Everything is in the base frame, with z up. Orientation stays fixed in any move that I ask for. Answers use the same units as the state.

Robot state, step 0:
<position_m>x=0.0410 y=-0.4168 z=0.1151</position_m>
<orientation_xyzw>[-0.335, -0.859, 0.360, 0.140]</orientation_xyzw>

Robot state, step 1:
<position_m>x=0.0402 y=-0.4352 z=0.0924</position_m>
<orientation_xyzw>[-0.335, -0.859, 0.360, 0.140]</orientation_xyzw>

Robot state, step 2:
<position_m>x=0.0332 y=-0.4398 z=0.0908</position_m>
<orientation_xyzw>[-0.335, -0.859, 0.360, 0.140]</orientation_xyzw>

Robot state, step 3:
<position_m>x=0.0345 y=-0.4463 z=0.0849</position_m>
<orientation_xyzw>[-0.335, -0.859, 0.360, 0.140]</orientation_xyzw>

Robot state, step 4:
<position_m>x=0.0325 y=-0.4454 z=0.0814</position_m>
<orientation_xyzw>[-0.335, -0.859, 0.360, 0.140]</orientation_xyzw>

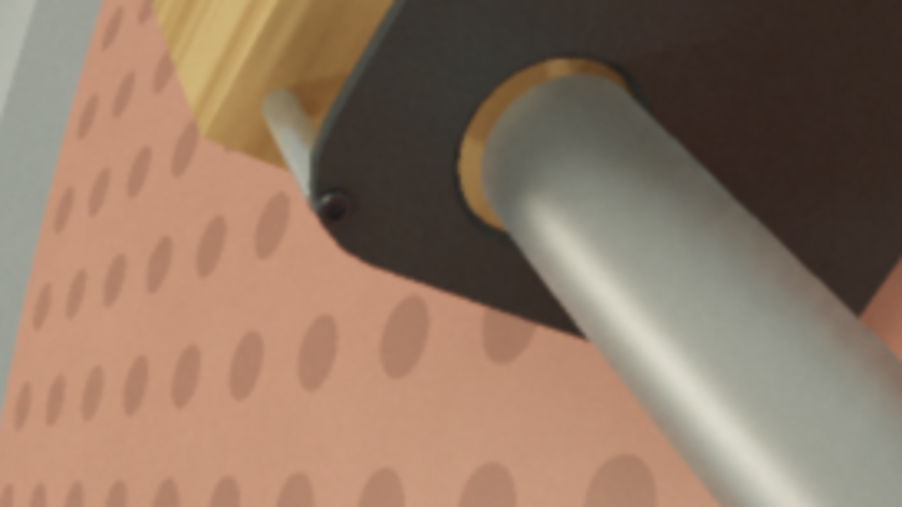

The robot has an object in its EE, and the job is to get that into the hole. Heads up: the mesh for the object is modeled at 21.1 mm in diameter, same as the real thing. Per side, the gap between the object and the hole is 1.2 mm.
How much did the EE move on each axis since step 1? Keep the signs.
x=-0.0077 y=-0.0102 z=-0.0110
